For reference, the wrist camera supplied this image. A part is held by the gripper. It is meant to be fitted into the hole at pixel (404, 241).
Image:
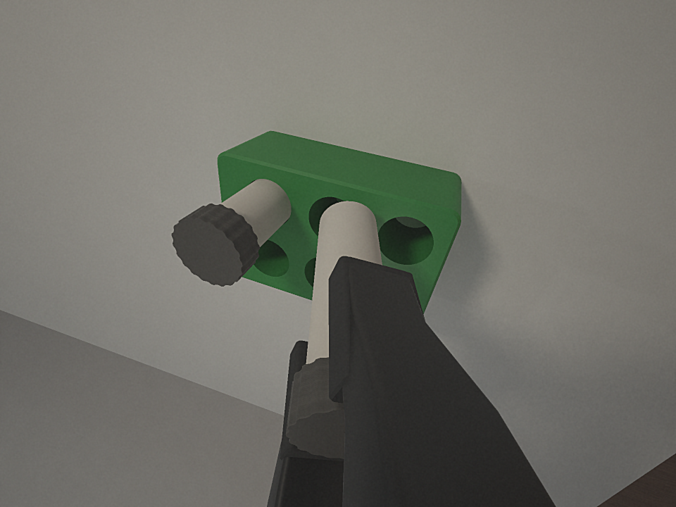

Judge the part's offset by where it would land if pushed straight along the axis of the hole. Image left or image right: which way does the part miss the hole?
Image left

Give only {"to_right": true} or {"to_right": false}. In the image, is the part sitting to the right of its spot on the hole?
{"to_right": false}

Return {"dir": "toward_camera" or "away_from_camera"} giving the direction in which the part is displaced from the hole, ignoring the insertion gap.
{"dir": "toward_camera"}

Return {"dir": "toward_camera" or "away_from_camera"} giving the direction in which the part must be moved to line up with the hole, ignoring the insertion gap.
{"dir": "away_from_camera"}

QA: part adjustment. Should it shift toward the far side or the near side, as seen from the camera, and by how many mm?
Far side, 2 mm

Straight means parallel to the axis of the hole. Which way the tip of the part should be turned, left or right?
It should be turned to the right.
